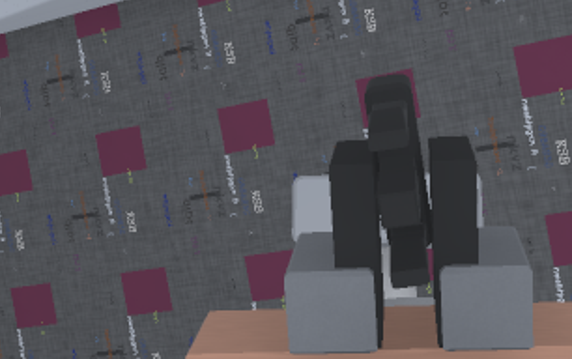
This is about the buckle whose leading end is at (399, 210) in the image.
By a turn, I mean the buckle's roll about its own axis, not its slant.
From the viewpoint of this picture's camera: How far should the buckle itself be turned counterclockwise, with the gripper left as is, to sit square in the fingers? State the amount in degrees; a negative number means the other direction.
-6
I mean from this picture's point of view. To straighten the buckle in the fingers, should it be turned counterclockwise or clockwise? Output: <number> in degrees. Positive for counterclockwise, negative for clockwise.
-6
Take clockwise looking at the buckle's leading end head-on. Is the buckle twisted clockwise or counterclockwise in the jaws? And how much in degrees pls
6° counterclockwise
